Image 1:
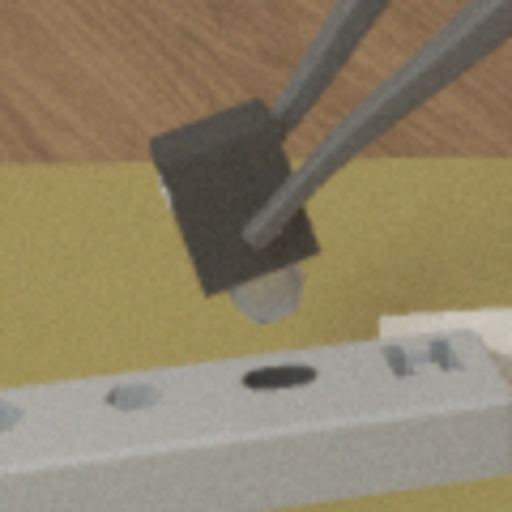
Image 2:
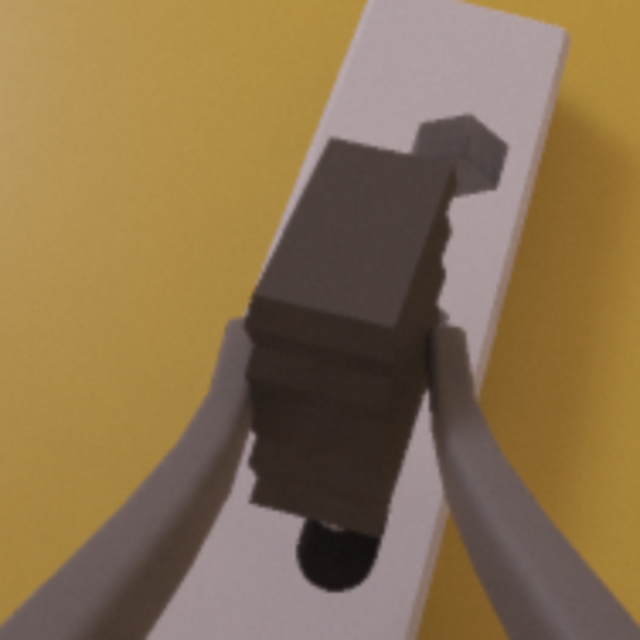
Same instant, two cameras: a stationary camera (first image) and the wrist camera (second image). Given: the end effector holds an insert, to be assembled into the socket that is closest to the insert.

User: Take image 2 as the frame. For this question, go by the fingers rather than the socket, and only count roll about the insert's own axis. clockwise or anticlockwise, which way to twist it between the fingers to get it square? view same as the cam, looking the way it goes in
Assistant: anticlockwise

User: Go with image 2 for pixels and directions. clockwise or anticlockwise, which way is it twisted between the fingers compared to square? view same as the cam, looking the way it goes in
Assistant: clockwise

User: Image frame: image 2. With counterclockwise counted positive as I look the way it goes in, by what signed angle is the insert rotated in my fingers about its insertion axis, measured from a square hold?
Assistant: -15°

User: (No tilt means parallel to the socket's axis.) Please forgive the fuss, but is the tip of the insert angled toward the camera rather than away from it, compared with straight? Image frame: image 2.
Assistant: Yes

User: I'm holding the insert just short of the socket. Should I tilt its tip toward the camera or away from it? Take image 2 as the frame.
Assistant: Away from the camera.
